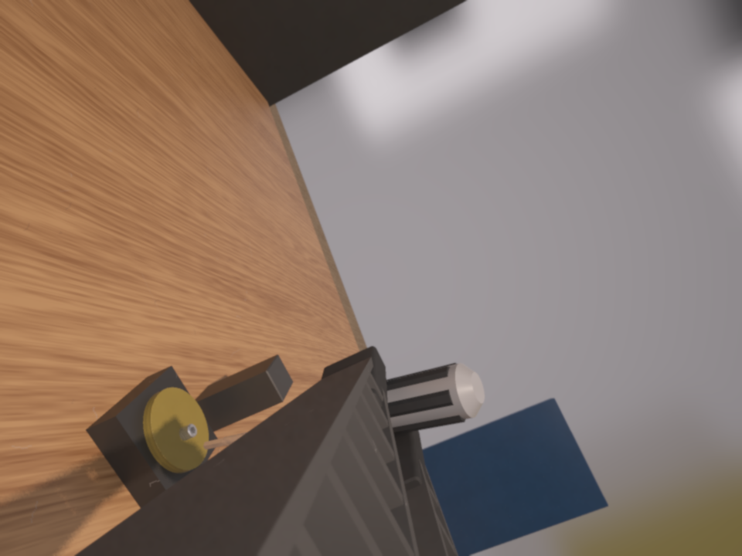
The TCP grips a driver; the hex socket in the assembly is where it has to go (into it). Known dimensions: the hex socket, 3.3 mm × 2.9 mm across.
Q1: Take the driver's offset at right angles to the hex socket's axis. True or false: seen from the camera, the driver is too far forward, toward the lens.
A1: True
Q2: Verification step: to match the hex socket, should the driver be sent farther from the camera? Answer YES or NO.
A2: YES
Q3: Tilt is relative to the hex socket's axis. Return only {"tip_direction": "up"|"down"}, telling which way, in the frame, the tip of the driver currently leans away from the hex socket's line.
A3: {"tip_direction": "up"}
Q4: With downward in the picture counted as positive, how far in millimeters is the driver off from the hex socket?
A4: +7.5 mm
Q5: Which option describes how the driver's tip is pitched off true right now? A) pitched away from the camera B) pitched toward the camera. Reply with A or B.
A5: A
